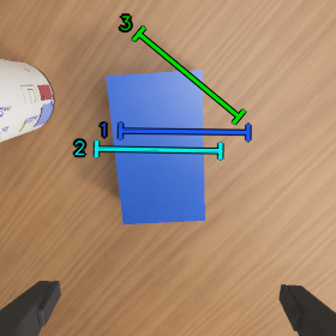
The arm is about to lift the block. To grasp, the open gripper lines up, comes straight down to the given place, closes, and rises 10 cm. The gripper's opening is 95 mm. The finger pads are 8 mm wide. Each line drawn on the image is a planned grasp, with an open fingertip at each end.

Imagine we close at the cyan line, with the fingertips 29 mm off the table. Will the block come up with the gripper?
Yes.
